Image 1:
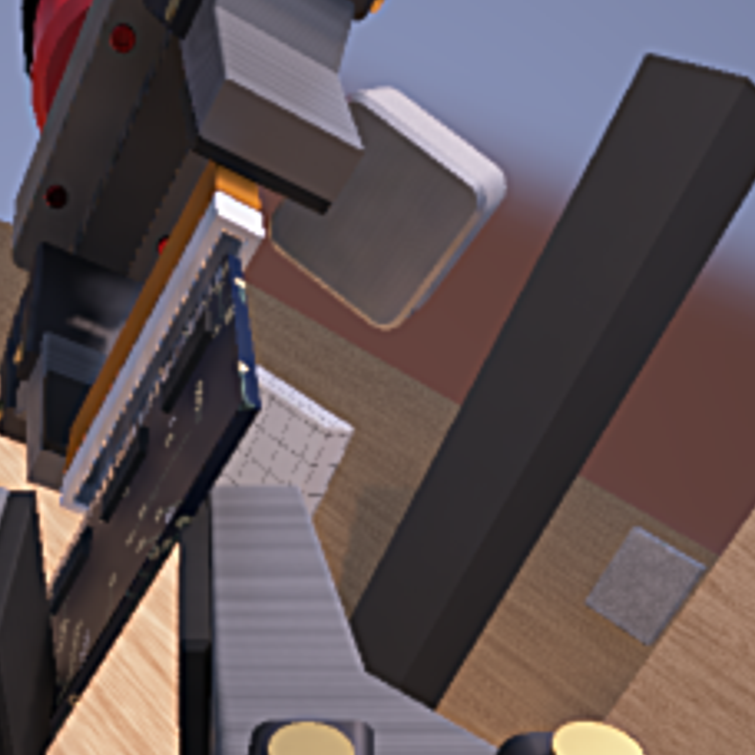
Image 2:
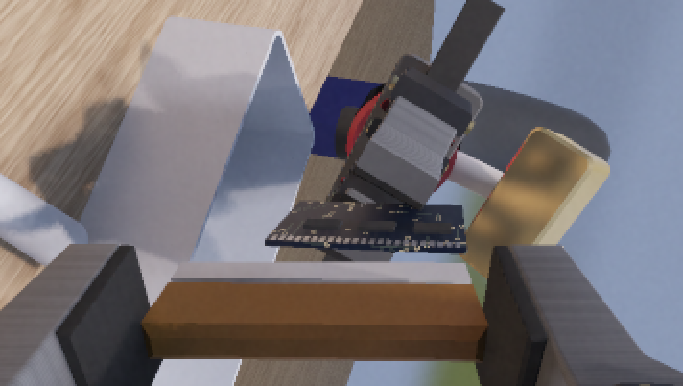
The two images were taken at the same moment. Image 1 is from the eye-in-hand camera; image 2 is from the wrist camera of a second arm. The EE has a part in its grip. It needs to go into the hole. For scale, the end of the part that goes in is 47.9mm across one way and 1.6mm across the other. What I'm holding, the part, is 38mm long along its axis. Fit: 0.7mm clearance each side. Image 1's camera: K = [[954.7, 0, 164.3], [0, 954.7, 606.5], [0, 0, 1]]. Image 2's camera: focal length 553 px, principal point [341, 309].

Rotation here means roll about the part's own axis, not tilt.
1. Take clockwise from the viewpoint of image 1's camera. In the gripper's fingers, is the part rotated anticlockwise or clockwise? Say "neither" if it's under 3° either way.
clockwise

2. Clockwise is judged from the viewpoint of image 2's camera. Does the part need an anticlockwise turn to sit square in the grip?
no

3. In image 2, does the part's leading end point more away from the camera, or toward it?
toward
